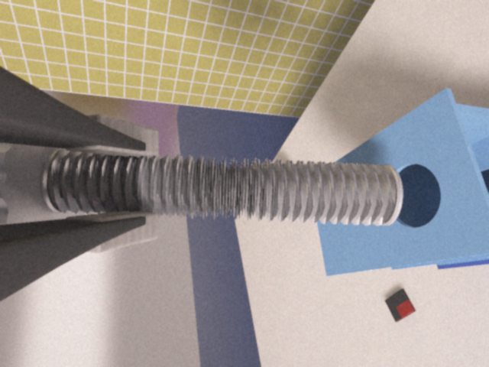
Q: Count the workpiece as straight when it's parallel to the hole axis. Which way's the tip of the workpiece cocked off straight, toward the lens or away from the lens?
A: Toward
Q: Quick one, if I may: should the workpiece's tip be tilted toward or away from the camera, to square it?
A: Away
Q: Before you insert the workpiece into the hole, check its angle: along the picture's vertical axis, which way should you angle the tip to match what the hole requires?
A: Up
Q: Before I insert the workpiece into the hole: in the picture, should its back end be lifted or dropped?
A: Dropped
